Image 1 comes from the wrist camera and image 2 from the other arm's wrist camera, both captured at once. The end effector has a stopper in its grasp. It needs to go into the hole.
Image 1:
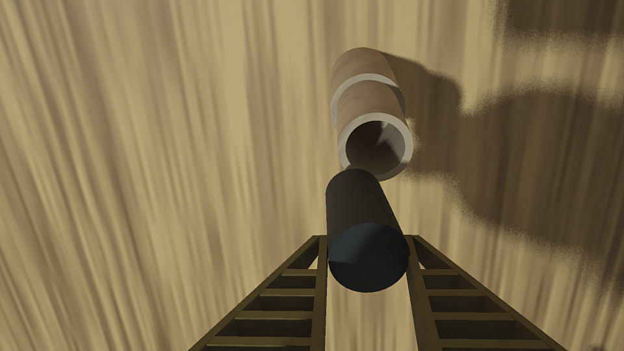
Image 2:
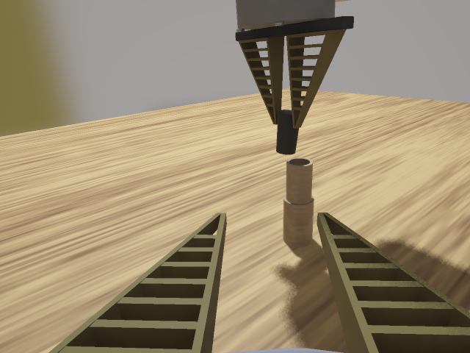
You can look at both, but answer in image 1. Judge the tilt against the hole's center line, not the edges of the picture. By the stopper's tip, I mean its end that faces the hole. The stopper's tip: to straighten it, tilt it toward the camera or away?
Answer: Toward, by 3°.

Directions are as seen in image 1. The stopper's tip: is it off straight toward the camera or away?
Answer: Away, by 3°.

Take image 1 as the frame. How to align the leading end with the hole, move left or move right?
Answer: Right

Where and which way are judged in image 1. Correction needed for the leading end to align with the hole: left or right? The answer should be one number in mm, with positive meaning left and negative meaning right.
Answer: -7

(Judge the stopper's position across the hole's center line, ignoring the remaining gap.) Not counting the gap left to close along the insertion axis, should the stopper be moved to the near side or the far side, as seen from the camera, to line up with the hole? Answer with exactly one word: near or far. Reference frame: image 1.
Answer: near

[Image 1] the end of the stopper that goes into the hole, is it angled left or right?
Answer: left

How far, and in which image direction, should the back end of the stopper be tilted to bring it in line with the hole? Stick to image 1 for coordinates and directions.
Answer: 4° to the left

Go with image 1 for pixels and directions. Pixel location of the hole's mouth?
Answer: (375, 148)

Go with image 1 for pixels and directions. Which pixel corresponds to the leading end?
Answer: (353, 194)

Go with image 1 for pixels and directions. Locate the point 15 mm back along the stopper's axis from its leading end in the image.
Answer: (360, 223)

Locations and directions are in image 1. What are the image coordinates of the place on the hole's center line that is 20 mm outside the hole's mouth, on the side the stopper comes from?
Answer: (382, 185)

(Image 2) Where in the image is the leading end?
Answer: (285, 151)

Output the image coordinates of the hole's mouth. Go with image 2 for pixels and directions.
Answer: (299, 161)

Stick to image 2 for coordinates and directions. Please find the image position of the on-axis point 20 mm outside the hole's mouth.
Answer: (300, 135)

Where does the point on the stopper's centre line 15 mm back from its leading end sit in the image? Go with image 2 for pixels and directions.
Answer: (287, 131)

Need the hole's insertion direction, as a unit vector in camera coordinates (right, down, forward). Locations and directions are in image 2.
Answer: [0.05, 0.93, 0.37]

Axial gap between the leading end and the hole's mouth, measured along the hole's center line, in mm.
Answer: 9 mm

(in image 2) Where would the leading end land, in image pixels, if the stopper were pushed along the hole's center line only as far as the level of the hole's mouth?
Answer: (285, 162)

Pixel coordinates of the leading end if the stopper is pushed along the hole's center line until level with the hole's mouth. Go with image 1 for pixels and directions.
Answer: (352, 178)
